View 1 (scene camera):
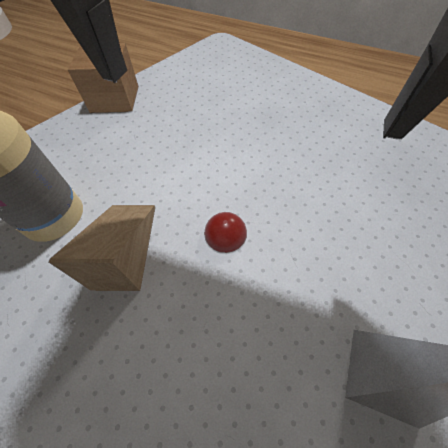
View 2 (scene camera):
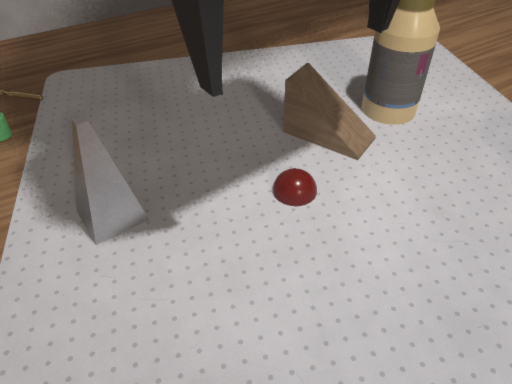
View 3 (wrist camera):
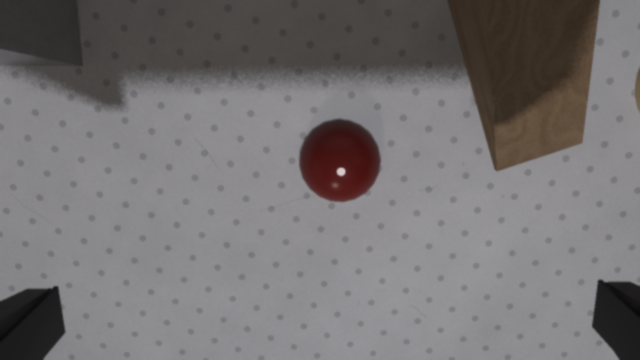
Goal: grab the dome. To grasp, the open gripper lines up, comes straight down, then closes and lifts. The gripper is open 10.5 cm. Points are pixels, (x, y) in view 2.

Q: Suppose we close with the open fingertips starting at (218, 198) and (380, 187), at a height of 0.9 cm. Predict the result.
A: It slips out of the fingers as they lift.
